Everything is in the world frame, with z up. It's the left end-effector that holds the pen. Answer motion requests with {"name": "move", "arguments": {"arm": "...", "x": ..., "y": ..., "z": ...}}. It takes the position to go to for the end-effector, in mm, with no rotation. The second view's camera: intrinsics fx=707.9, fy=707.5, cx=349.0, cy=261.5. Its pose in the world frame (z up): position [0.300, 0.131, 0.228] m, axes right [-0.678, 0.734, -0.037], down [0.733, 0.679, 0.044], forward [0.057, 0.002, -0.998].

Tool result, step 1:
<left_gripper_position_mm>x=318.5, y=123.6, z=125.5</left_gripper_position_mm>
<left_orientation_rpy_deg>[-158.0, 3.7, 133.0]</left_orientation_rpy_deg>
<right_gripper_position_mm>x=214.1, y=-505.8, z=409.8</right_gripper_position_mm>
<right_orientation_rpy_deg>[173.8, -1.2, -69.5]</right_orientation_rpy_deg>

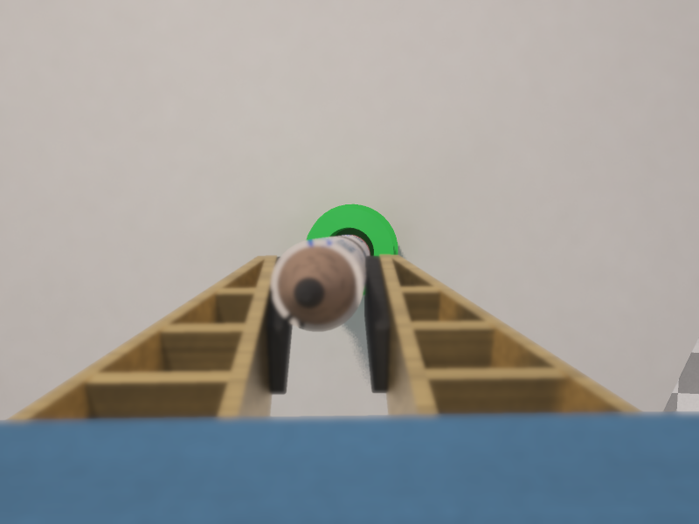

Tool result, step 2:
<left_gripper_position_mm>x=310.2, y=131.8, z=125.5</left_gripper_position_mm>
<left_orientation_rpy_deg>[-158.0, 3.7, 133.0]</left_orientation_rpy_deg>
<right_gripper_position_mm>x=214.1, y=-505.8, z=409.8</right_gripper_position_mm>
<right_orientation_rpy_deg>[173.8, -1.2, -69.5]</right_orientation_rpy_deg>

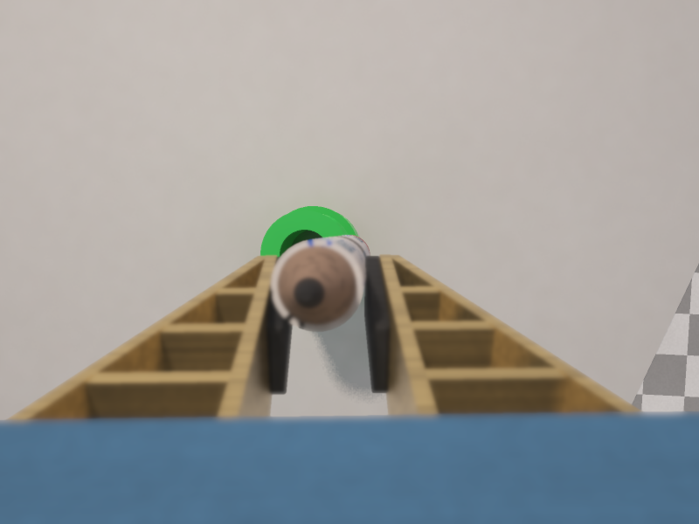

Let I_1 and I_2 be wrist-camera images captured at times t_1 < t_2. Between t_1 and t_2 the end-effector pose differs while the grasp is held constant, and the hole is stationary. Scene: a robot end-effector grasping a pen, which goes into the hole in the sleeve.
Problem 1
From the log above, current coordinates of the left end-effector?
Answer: x=310.2, y=131.8, z=125.5
